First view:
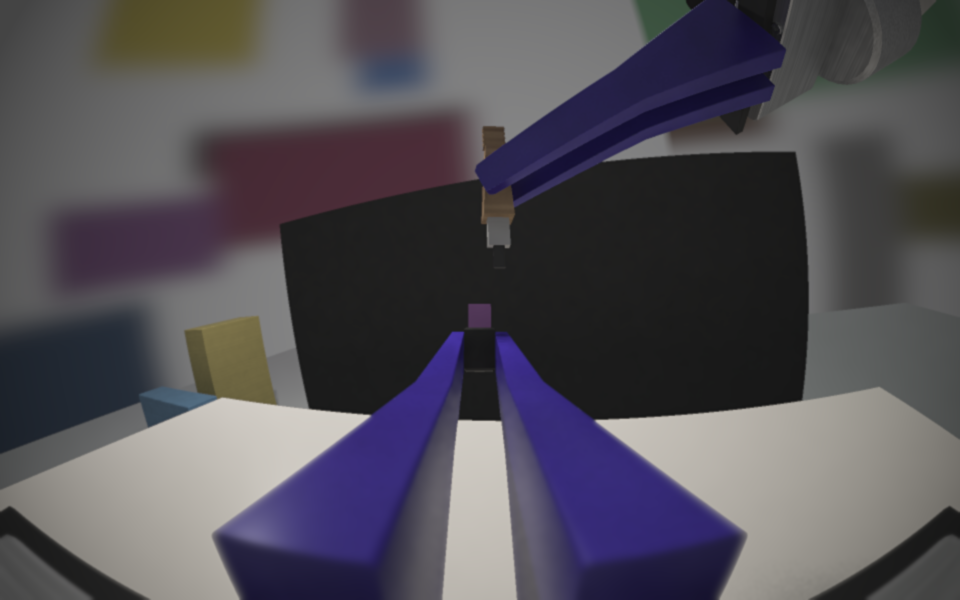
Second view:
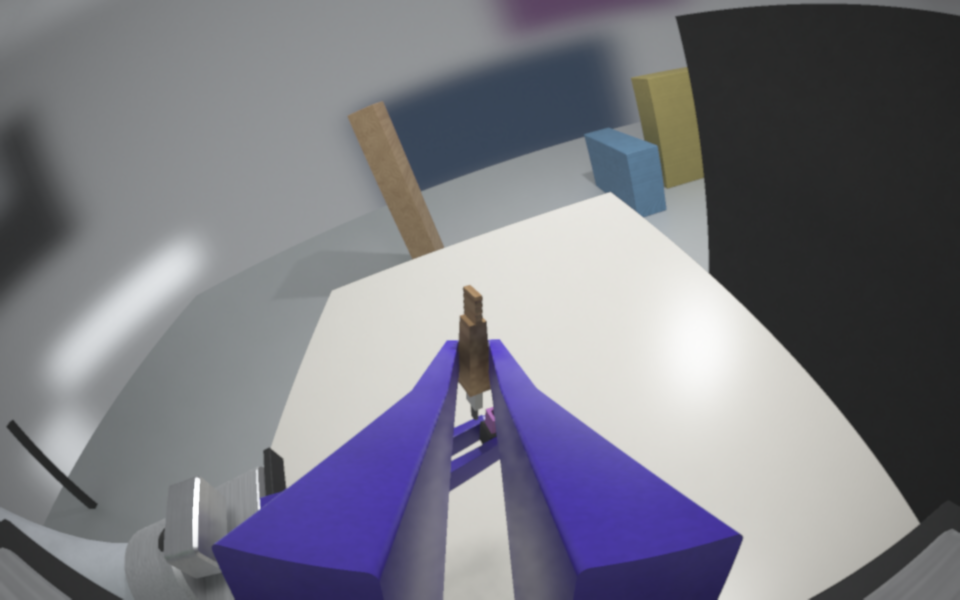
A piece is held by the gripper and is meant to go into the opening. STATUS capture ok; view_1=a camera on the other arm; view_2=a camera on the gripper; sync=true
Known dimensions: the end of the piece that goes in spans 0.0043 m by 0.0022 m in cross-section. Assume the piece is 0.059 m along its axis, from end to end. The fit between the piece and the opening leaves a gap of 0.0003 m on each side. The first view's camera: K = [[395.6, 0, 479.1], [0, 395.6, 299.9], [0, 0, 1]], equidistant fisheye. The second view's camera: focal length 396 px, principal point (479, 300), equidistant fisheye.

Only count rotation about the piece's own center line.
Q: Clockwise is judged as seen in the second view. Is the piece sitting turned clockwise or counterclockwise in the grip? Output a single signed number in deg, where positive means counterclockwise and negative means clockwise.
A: +27.4

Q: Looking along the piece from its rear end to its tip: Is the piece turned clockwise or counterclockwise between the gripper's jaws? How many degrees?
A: counterclockwise, 27.4°

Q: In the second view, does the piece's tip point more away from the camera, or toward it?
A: away

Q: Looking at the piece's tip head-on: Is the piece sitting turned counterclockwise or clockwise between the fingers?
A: clockwise

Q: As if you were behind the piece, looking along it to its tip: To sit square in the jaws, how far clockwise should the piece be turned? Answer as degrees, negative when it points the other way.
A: +27.4
